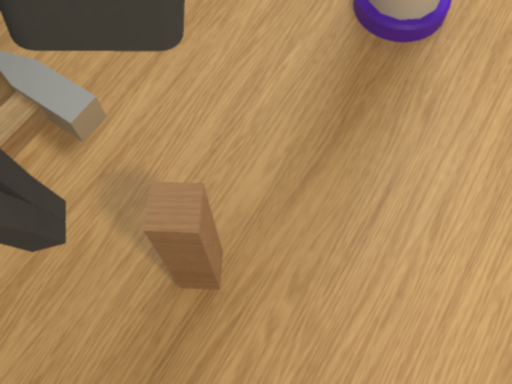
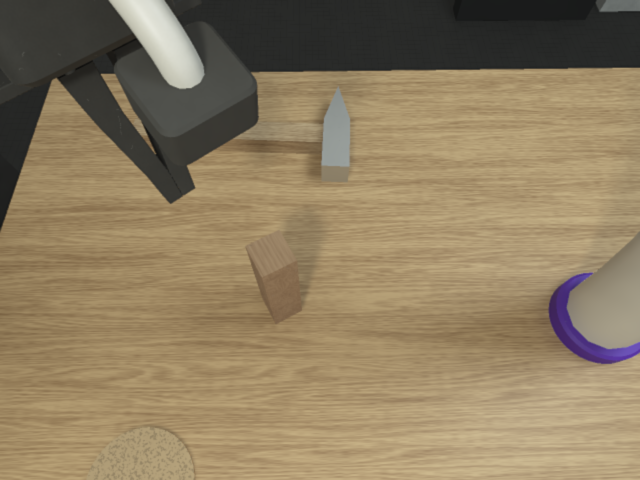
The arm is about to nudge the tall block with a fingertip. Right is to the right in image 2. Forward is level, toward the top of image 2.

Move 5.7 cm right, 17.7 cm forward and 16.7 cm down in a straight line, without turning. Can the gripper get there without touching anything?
Yes.
